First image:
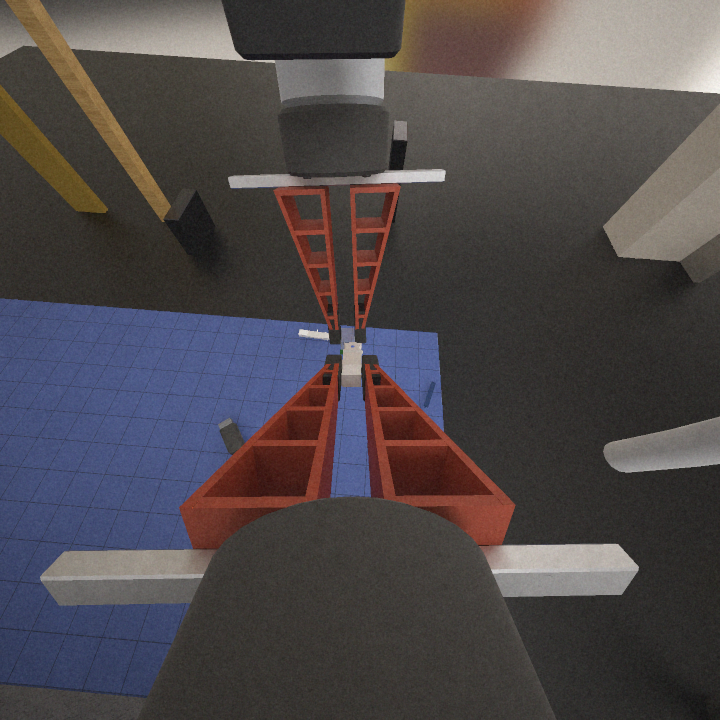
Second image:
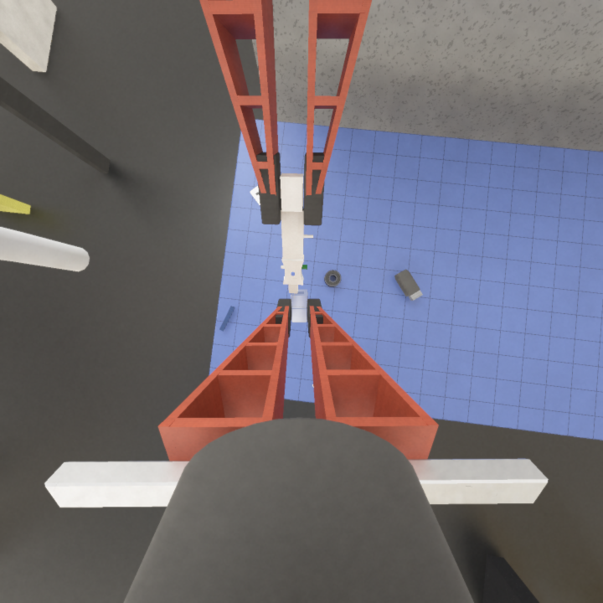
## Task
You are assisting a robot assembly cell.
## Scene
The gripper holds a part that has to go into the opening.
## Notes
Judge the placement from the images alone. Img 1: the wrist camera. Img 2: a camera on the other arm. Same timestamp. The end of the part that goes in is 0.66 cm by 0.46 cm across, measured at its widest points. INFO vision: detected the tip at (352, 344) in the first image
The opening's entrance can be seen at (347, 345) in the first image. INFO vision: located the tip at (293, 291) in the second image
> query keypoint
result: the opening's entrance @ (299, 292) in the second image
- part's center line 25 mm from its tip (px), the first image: (352, 353)

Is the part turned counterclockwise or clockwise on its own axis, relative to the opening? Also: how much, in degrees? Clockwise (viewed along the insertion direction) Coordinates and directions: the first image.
Can't tell exactly from this view: somewhere between 11° clockwise and 24° counterclockwise. A closer look or another angle would help.
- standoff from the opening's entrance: 1.3 mm
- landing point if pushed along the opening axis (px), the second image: (293, 293)
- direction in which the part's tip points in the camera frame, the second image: [-0.02, 0.74, 0.67]

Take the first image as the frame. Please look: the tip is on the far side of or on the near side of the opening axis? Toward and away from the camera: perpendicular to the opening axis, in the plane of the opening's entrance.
near side
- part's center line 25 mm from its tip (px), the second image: (293, 262)
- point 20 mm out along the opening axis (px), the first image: (347, 357)
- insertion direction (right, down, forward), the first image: [-0.03, -0.54, 0.84]

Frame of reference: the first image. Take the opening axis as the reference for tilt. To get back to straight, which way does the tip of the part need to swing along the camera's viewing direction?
Toward the camera

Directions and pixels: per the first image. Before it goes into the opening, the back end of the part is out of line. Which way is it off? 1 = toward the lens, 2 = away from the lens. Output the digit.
1

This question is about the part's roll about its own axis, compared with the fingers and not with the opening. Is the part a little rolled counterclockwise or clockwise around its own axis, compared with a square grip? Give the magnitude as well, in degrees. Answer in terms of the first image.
Can't tell exactly from this view: probably between 24° clockwise and 11° counterclockwise. I'd look again from closer, or from another side.
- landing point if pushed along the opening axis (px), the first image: (352, 343)

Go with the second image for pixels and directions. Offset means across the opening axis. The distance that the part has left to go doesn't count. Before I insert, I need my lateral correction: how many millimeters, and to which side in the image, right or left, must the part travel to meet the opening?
4.3 mm, right
